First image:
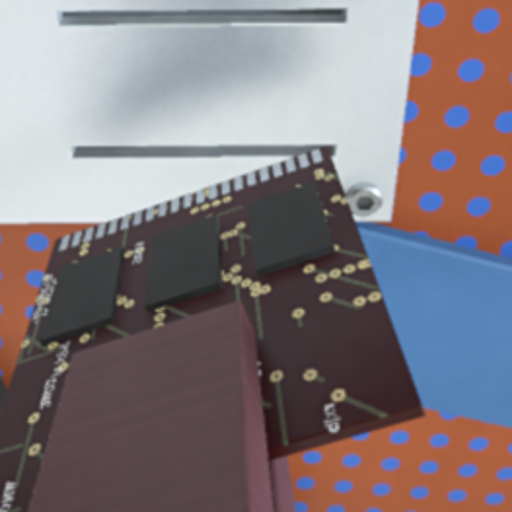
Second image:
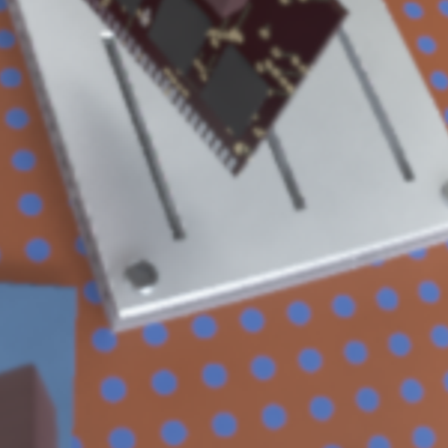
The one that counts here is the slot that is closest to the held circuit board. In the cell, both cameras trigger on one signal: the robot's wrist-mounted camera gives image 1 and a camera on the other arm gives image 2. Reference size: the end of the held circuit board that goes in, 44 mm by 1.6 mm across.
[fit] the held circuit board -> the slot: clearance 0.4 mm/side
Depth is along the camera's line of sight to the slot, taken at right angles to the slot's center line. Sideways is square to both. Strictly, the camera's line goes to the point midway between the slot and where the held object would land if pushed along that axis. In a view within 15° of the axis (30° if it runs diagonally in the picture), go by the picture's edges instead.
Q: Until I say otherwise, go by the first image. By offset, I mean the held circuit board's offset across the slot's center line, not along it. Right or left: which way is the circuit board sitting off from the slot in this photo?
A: left
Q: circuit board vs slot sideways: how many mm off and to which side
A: 2.0 mm, left
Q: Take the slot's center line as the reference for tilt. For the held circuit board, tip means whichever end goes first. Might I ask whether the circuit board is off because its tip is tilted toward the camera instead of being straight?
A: No
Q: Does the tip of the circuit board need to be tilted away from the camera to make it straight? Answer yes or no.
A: no
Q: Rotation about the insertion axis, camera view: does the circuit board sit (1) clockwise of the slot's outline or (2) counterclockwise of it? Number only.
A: 2
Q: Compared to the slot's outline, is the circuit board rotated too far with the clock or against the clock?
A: against
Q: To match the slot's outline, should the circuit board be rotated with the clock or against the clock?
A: with
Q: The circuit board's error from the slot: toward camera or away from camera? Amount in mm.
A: Toward camera, 0.9 mm.
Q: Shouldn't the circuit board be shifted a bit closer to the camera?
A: No
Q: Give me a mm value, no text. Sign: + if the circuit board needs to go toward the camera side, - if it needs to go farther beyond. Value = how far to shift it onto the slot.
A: -0.9
